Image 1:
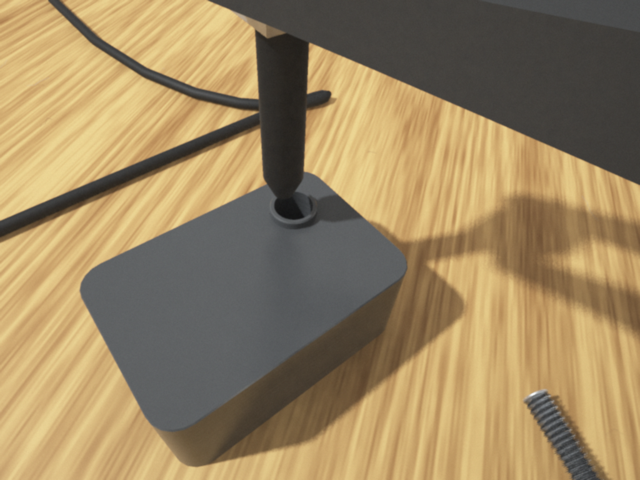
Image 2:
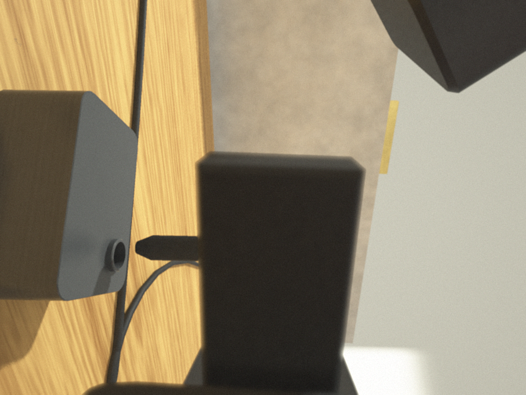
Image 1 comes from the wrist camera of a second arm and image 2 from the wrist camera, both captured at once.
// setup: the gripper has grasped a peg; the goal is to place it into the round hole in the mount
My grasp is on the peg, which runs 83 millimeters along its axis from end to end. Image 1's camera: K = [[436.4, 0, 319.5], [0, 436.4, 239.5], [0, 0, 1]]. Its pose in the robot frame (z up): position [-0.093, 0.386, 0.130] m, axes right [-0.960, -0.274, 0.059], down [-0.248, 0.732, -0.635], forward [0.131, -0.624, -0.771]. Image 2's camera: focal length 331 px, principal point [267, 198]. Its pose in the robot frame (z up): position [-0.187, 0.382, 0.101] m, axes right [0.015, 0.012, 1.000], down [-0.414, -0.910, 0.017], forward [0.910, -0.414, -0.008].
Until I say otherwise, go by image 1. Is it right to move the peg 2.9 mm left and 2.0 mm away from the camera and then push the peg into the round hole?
No. That move goes the wrong way. Move the peg 2.9 mm right and 2.0 mm away from the camera. Then push it straight in.
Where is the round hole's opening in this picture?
[293, 205]
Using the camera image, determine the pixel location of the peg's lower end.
[283, 192]
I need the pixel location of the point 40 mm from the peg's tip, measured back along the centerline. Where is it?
[282, 57]
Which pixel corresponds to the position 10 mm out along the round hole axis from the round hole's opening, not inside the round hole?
[294, 180]
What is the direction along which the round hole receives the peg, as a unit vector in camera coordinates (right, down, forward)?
[-0.06, 0.63, 0.77]
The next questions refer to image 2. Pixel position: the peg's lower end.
[137, 247]
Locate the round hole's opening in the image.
[119, 255]
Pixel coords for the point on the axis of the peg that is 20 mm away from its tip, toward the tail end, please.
[182, 248]
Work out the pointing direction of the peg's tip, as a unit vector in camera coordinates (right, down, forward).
[-1.00, -0.02, 0.01]
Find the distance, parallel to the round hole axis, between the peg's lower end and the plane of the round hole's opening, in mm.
7.4 mm
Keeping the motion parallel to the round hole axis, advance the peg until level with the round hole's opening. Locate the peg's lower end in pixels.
[120, 247]
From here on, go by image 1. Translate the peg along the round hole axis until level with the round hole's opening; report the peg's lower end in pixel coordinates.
[283, 210]
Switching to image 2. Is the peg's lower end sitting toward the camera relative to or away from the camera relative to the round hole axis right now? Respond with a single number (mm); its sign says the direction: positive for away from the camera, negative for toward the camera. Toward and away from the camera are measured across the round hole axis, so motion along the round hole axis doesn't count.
0.2
